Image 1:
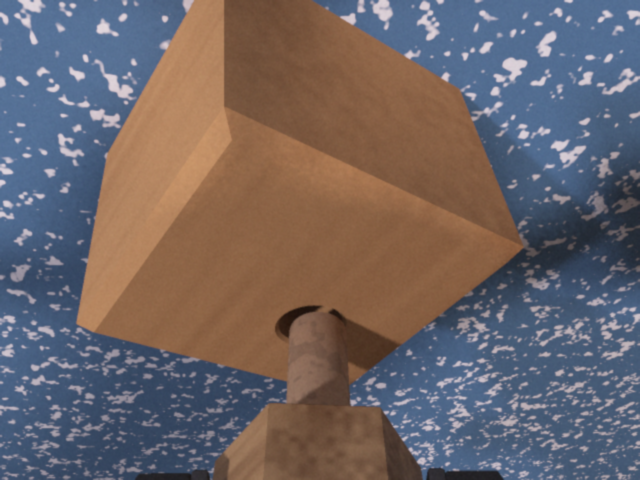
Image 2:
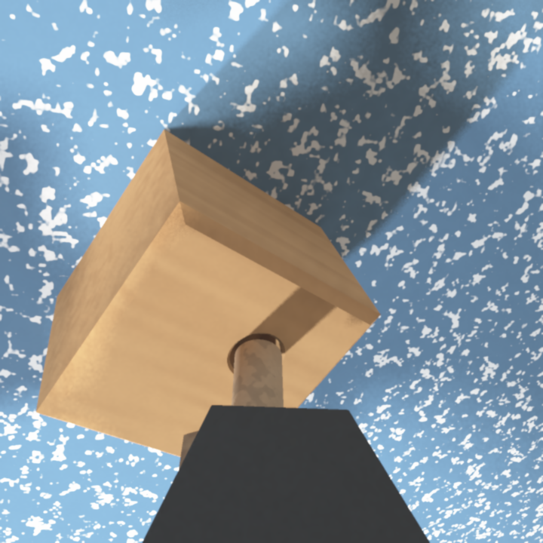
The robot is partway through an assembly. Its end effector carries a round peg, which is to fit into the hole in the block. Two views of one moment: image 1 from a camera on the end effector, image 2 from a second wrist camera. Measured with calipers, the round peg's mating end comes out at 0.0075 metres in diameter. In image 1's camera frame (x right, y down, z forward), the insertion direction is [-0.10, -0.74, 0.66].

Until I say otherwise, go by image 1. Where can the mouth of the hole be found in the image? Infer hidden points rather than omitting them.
(310, 326)
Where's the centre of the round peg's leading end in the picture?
(317, 333)
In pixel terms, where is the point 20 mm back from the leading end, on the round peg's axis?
(318, 463)
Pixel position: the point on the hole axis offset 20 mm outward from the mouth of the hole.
(326, 473)
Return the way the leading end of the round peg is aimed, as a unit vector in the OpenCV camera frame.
[-0.01, -0.58, 0.81]
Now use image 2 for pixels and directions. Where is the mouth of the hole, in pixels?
(256, 356)
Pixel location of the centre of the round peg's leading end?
(258, 356)
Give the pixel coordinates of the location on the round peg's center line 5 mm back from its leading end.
(258, 380)
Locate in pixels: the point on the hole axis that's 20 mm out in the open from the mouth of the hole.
(287, 453)
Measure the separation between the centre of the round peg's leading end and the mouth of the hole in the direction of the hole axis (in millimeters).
1.0 mm
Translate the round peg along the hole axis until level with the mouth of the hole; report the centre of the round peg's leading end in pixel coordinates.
(257, 352)
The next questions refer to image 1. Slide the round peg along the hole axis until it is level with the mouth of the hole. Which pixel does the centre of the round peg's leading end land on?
(317, 326)
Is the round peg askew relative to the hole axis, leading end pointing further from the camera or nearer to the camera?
Further
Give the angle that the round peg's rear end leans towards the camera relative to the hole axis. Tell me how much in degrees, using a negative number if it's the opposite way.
13
